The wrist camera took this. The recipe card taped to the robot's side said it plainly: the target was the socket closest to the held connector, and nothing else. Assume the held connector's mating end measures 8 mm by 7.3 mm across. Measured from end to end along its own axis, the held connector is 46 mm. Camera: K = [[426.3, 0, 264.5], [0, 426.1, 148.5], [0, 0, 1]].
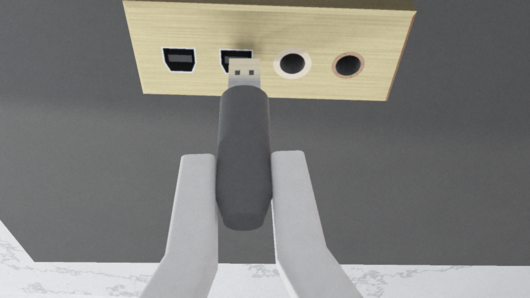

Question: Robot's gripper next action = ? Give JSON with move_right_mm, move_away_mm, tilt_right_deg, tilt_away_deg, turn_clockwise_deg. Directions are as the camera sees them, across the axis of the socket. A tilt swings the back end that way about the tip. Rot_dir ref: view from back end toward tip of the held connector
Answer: {"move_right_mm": -2.4, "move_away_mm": 1.0, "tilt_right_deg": -2, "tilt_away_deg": -4, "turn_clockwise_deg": 1}
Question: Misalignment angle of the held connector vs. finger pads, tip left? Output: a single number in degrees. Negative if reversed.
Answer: -2
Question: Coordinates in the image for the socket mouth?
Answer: (236, 62)
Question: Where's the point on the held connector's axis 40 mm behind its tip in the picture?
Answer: (243, 195)
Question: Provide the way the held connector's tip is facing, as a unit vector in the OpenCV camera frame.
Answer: [-0.02, -0.79, 0.62]
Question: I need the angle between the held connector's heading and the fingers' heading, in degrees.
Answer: 5°
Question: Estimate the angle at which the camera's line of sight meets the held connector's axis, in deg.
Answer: 41°
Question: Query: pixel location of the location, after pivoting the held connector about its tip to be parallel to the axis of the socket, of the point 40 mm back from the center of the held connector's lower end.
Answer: (238, 188)
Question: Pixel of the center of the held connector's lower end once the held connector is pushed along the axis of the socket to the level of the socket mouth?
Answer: (245, 59)
